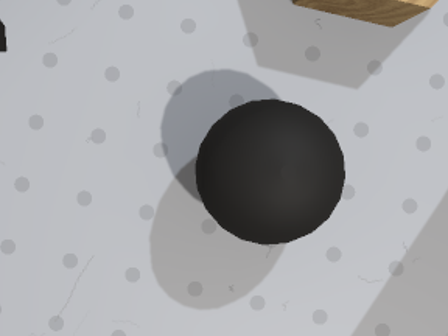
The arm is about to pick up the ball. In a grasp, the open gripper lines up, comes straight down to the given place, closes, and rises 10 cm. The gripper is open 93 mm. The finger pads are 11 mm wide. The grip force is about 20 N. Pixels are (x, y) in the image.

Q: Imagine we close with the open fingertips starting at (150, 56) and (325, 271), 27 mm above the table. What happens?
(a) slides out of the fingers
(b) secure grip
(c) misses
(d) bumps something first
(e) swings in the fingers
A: b
